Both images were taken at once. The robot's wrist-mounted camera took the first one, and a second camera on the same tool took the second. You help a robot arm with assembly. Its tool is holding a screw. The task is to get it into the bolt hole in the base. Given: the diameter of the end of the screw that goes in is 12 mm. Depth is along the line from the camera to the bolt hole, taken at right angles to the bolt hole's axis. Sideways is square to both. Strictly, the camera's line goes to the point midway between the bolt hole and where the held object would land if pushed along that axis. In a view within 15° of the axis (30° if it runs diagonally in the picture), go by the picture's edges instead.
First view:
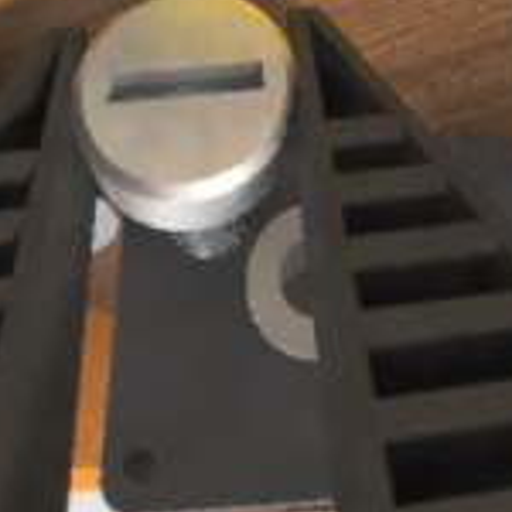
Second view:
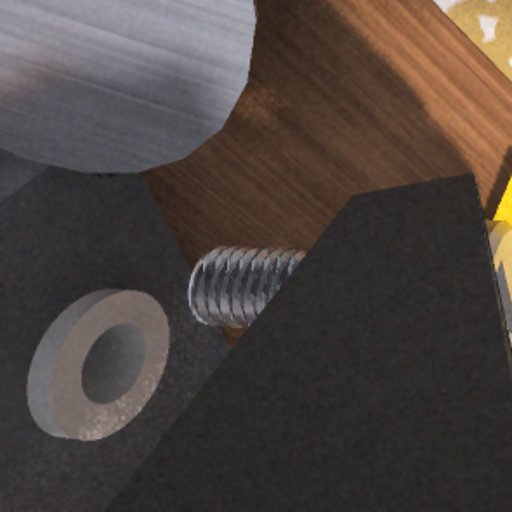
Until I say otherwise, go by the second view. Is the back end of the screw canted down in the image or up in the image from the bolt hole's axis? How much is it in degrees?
0.0°
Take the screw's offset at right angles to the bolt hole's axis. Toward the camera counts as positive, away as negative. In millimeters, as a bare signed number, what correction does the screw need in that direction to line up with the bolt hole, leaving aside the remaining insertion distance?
-10.9
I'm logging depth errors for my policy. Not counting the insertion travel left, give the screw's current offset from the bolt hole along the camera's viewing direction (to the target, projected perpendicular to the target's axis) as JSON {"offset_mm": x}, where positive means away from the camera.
{"offset_mm": -10.9}
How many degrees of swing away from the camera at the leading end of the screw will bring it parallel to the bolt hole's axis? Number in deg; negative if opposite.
0.0
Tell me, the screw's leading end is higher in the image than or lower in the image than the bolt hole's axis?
higher
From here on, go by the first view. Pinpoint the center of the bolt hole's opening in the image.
(317, 275)
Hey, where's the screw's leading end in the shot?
(208, 215)
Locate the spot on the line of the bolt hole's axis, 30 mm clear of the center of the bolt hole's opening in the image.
(327, 223)
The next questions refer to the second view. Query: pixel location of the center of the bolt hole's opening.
(115, 362)
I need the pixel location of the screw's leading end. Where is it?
(215, 283)
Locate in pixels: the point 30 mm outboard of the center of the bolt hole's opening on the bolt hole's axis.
(277, 381)
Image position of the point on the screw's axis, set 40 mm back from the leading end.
(468, 303)
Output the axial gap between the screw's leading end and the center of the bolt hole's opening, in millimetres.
23.1 mm
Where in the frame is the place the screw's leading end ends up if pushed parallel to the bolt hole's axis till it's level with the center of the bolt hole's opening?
(88, 273)
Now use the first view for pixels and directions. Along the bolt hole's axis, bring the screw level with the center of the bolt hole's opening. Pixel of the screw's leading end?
(215, 256)
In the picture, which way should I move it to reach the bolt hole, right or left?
right
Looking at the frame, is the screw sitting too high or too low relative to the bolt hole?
Too high
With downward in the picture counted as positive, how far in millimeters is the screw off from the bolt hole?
-2.6 mm
